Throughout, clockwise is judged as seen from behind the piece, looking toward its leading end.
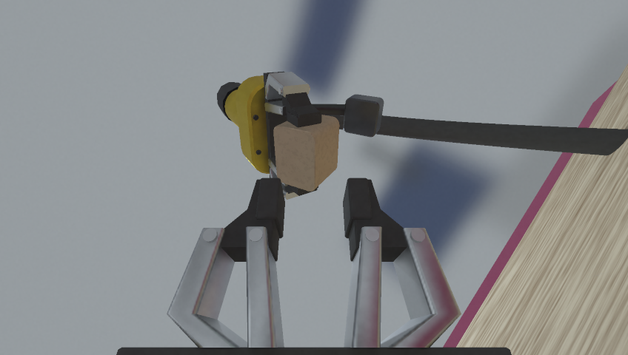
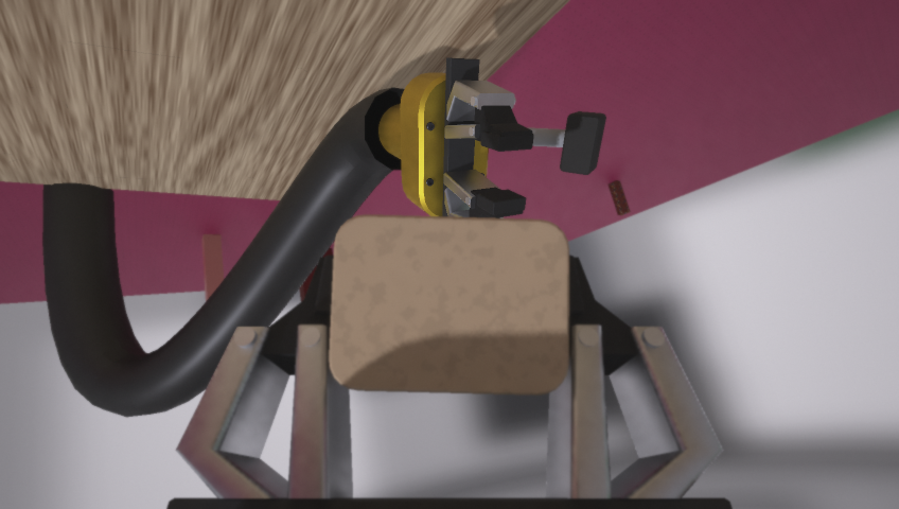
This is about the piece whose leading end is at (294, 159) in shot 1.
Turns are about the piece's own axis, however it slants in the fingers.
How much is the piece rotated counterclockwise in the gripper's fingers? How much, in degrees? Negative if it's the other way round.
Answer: -2

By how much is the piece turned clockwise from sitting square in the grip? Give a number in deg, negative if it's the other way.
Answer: +2
